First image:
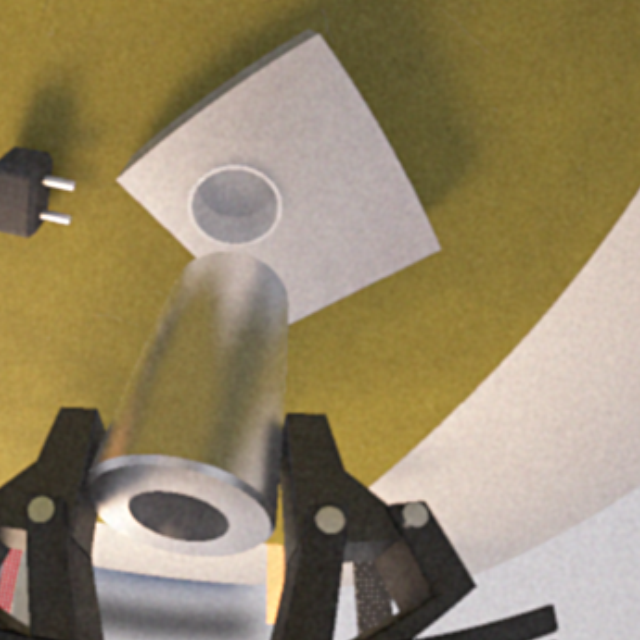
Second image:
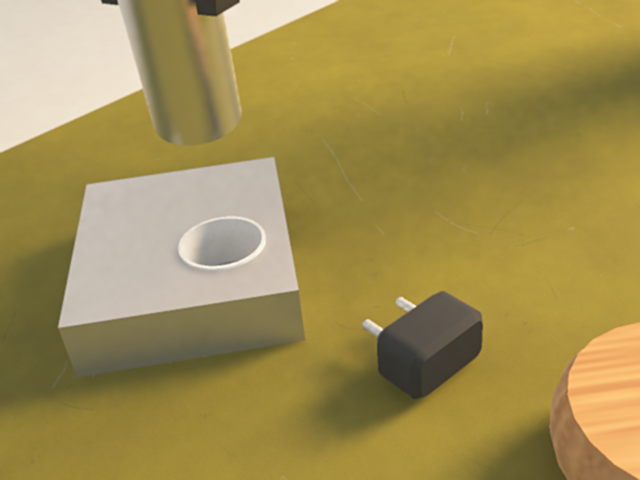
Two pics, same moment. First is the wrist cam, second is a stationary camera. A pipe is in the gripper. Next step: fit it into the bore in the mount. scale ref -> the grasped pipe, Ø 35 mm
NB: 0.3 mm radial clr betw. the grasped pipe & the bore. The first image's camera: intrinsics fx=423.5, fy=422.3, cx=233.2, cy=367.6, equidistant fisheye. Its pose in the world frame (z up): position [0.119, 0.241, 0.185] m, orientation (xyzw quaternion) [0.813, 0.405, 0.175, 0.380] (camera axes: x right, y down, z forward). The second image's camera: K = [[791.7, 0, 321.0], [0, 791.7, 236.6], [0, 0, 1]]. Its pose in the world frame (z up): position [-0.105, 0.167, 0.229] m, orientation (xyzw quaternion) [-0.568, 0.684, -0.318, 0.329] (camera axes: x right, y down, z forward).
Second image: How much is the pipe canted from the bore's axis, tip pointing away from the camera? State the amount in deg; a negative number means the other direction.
10

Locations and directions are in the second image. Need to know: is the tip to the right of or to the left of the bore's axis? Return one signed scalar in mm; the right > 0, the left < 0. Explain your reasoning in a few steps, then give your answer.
Tip at (197, 117), bore at (221, 241)
Gap along the axis ≈ 60.8 mm
Pushed straight in, it lands at (222, 241)
Its miss has a component of 0.4 px to the right
Scale that way ≈ 2.29 px/mm
Offset = 0.4 / 2.29 = 0.2 mm
=> 0.2
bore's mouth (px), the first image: (234, 208)
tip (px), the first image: (229, 304)
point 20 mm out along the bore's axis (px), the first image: (233, 233)
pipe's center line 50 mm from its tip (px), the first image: (198, 433)
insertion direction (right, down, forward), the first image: [0.02, -0.76, 0.65]
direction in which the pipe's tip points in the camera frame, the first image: [0.12, -0.65, 0.75]
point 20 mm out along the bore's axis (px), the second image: (214, 203)
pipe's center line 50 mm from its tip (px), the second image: (171, 2)
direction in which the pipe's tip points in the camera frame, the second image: [0.07, 0.69, 0.72]
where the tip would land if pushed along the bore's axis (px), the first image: (234, 208)

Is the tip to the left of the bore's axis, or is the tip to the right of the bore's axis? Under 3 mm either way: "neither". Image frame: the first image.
neither
